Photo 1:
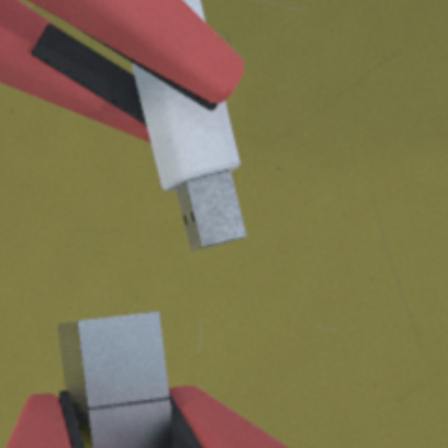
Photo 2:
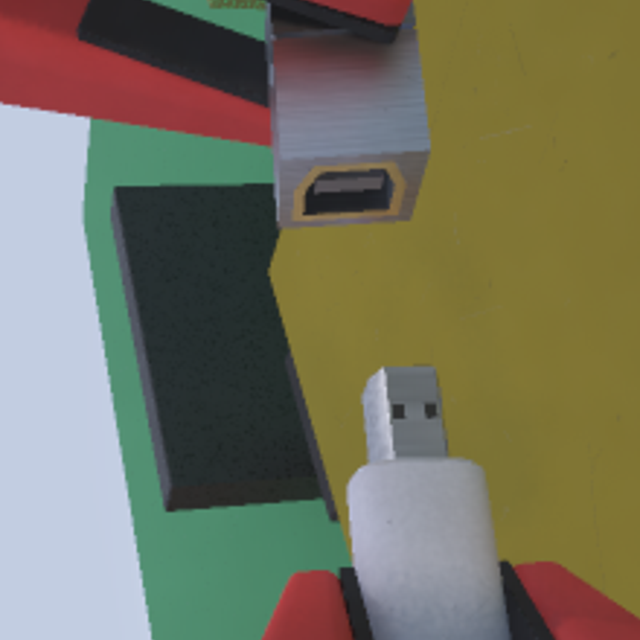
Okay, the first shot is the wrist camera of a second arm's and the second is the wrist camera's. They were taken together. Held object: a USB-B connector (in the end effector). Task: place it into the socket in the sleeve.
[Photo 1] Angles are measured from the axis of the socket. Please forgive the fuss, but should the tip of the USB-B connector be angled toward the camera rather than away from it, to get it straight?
Yes
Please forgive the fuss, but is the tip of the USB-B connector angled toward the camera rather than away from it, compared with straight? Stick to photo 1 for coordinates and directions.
No
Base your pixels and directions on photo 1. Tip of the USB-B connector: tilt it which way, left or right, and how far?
6° to the left
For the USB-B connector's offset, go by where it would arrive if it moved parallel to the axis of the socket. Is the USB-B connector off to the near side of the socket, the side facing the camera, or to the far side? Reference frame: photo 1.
far
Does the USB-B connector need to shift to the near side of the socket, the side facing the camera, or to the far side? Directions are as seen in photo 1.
near
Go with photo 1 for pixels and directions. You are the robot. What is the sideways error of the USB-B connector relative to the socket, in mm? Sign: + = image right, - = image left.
+19 mm
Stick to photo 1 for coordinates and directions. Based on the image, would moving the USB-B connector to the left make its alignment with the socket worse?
No
